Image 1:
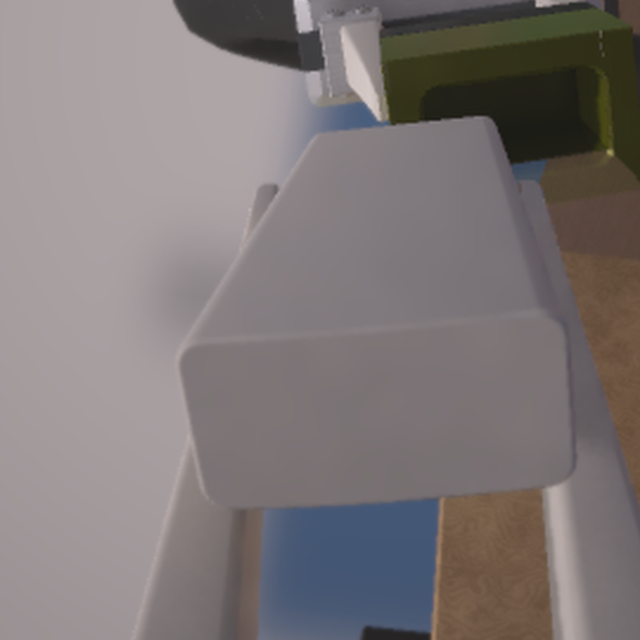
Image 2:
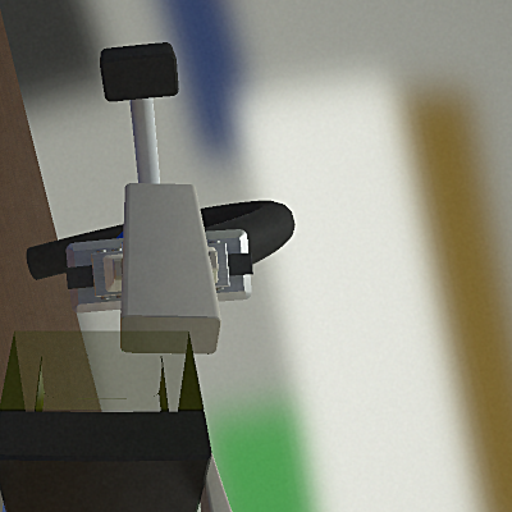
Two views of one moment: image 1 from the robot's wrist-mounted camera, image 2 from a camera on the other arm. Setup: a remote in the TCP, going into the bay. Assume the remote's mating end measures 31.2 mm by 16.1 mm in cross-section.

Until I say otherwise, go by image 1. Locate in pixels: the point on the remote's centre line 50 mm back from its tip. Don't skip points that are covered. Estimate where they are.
[395, 264]

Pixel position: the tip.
[406, 171]

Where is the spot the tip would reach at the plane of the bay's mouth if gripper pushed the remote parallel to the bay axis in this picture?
[403, 145]

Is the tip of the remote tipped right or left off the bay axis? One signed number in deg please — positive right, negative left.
2.0

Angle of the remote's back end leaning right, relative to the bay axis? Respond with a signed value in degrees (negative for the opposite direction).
-2.0

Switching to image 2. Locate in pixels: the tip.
[170, 336]

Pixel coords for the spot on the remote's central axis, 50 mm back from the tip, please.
[164, 247]

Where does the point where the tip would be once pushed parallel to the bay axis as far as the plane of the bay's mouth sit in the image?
[176, 373]

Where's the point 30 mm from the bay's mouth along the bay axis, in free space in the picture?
[101, 311]

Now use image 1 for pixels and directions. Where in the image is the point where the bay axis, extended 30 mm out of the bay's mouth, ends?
[546, 173]

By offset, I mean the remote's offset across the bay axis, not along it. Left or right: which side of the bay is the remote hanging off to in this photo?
left

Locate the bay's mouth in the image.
[518, 128]

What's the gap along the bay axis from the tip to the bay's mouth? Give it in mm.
17 mm

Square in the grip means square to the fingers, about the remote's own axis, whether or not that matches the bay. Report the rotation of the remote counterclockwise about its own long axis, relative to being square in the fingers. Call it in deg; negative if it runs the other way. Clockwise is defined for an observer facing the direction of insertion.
5.5

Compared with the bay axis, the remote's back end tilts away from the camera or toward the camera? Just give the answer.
toward

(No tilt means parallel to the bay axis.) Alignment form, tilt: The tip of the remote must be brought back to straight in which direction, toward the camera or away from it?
The tip must be brought back 4.4° toward the camera.

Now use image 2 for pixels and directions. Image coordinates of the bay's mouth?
[101, 373]
